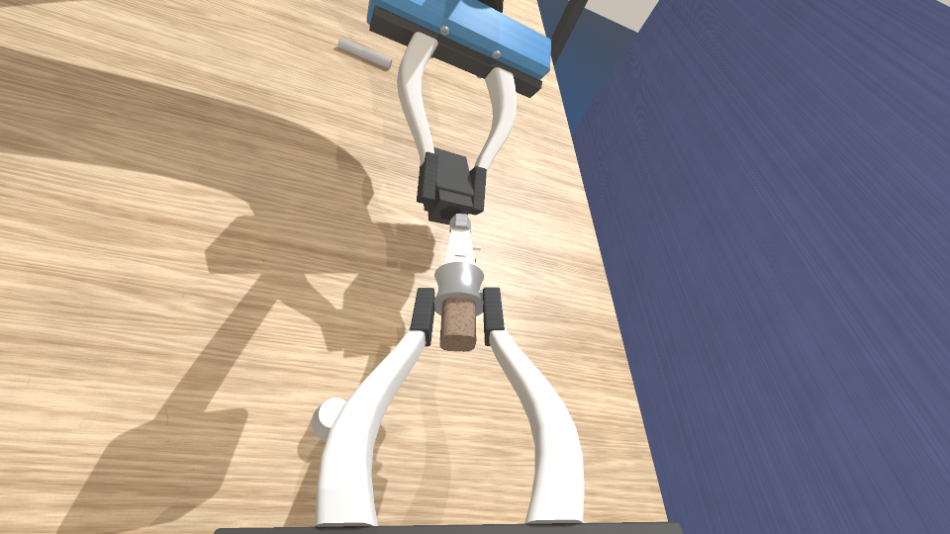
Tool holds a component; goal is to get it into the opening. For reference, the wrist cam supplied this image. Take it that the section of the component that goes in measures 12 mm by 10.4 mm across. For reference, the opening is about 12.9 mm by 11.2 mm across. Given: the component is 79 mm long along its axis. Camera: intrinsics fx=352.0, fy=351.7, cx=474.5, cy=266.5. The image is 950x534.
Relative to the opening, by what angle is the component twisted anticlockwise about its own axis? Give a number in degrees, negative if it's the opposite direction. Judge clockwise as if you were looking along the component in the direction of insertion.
+18.1
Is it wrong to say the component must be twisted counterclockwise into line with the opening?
Yes
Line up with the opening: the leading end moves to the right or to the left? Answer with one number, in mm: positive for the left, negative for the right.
+5.0
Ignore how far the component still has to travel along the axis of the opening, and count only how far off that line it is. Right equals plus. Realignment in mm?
-5.0 mm
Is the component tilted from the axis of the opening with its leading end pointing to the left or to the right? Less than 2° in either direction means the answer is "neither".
Right
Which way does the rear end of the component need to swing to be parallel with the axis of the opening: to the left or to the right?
Right
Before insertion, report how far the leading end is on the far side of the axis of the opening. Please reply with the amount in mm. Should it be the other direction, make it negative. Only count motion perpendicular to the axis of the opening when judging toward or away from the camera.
+2.5
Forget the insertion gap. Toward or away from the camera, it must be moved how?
Toward the camera
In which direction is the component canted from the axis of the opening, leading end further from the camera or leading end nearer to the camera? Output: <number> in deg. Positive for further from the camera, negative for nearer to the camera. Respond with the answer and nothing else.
+9.4
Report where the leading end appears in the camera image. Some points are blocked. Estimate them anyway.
x=460, y=220
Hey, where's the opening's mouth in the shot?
x=450, y=214
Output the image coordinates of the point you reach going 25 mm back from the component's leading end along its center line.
x=459, y=251
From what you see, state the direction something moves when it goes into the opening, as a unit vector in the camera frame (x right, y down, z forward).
[-0.15, -0.83, 0.54]
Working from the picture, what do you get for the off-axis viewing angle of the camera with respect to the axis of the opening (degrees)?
48.1
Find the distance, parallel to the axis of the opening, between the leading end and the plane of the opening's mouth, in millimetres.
3.7 mm
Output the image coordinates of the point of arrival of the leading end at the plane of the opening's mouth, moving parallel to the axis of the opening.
x=459, y=215
